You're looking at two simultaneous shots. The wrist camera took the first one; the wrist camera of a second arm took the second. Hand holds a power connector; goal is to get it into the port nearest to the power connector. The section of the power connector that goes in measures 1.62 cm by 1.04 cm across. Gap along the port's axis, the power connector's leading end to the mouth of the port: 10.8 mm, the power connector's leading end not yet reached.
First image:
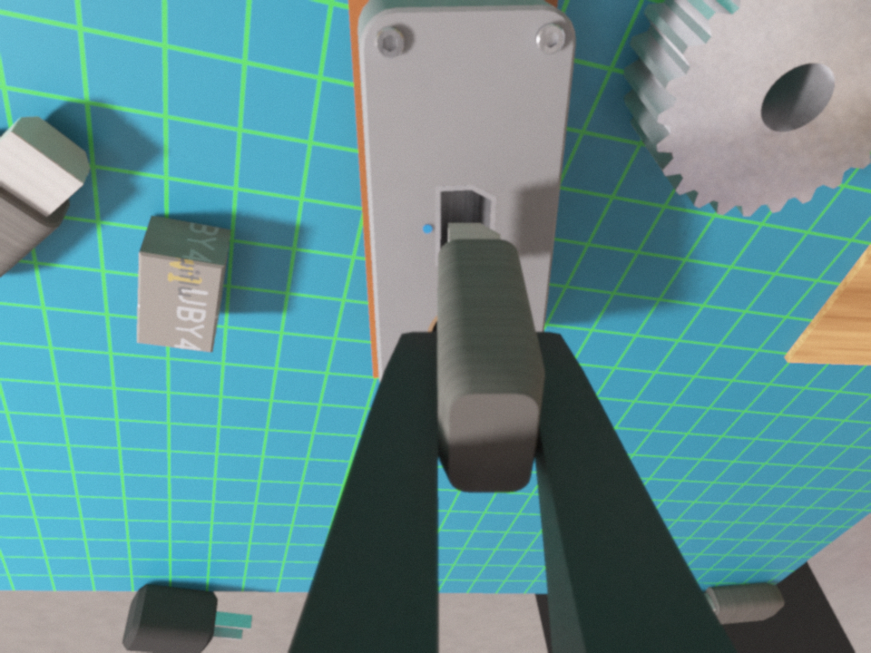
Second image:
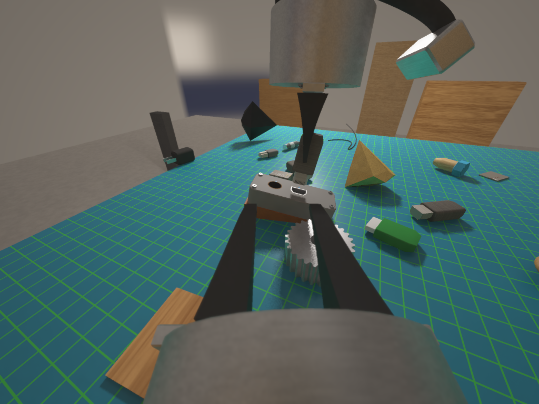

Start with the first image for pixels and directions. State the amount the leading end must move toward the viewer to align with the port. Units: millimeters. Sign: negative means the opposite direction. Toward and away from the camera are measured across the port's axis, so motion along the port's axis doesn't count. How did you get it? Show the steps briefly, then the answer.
The first image: leading end at (473, 258), port at (465, 226)
The second image: leading end at (299, 182), port at (298, 191)
Let g be the gap along the axis, d the offset away from the first image's camera, and s the offset to the right in the first image
s ≈ -0.6 mm
In the first image it looks 6.7 mm out along the axis: 0.45 g + 0.89 d = 6.7
In the second image it looks 9.2 mm out along the axis: 0.87 g - 0.19 d - 0.46 s = 9.2
Solving: g = 10.7 mm, d = 2.1 mm
=> 2.1

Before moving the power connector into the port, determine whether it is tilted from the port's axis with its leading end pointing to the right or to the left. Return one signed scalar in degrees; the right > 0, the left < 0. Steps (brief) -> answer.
Leading end at (473, 258)
50 mm back along its center line: (489, 425)
If it were straight, that would be at (529, 423)
The difference has a component of 38.0 px to the left
At about 7.06 px/mm, that's 38.0 / 7.06 = 5.4 mm
Its rear end leans asin(5.4 / 50) = 6° that way, so its leading end points to the right
=> 6
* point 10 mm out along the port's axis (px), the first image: (472, 247)
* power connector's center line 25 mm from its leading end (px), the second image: (305, 161)
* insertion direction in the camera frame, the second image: [-0.18, 0.80, 0.57]
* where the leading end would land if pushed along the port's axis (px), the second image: (296, 190)
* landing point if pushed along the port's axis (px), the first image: (465, 235)
